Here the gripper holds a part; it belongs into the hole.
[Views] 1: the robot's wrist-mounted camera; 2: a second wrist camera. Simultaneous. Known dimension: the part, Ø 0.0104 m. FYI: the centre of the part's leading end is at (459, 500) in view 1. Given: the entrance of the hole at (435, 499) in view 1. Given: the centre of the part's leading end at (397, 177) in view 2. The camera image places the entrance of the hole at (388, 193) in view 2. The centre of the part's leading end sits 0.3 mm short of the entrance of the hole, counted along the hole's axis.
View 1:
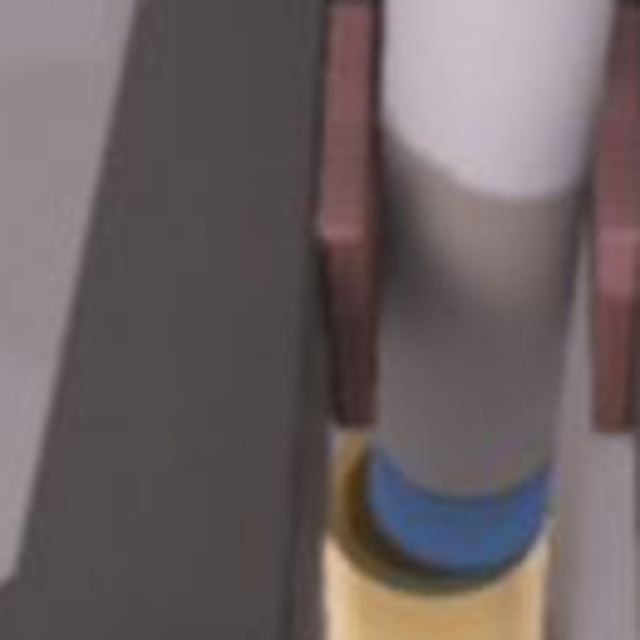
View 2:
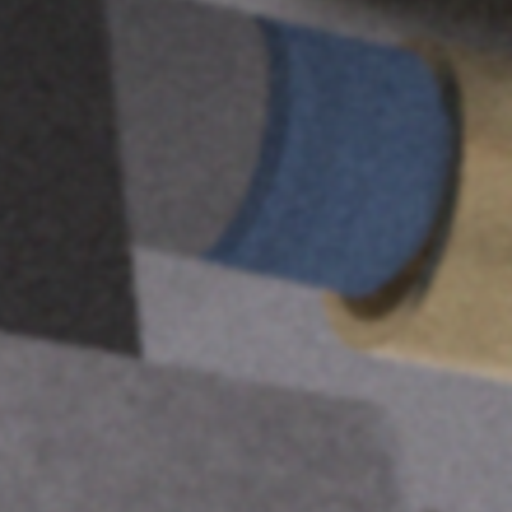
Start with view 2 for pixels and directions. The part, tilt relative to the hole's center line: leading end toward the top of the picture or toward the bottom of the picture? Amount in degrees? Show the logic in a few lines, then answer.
Leading end at (397, 177)
10 mm back along its center line: (176, 125)
If it were straight, that would be at (172, 130)
The difference has a component of 5.5 px toward the top of the picture
At about 24.53 px/mm, that's 5.5 / 24.53 = 0.2 mm
Its rear end leans asin(0.2 / 10) = 1° that way, so its leading end points toward the bottom of the picture
=> 1° down
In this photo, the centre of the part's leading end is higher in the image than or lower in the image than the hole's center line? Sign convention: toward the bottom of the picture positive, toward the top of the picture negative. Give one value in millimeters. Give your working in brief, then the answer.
Leading end at (397, 177), hole at (388, 193)
Gap along the axis ≈ 0.3 mm
Pushed straight in, it lands at (404, 178)
Its miss has a component of 17.7 px toward the top of the picture
Scale that way ≈ 24.07 px/mm
Offset = 17.7 / 24.07 = 0.7 mm
=> -0.7
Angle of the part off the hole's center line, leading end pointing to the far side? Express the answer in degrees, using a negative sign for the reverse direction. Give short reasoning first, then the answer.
If it were straight, the part would be seen about 66° from end-on
It's seen about 64° from end-on
Its rear end leans 66 - 64 = 2° to the near side, so its leading end points to the far side
=> 2
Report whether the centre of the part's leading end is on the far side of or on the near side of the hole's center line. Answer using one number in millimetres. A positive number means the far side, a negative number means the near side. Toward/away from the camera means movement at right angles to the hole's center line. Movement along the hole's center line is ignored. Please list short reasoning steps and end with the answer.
View 2: leading end at (397, 177), hole at (388, 193)
View 1: leading end at (459, 500), hole at (435, 499)
Let g be the gap along the axis, d the offset away from view 2's camera, and s the offset downward in view 2
s ≈ -0.7 mm
In view 2 it looks -0.2 mm out along the axis: 0.91 g + 0.41 d = -0.2
In view 1 it looks 1.4 mm across the axis (right is positive): -0.75 d - 0.67 s = 1.4
Solving: g = 0.3 mm, d = -1.2 mm
=> -1.2
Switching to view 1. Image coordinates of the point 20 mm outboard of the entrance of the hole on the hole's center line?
(434, 295)
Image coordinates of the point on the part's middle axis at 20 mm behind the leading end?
(475, 297)
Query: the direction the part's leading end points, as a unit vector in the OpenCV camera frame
[-0.02, 0.63, 0.78]
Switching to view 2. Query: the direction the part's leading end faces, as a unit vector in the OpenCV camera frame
[0.95, 0.22, 0.21]
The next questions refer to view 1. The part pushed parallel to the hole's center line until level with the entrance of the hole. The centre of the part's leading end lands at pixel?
(459, 502)
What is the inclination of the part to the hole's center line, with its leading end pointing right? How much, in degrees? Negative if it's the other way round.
-2
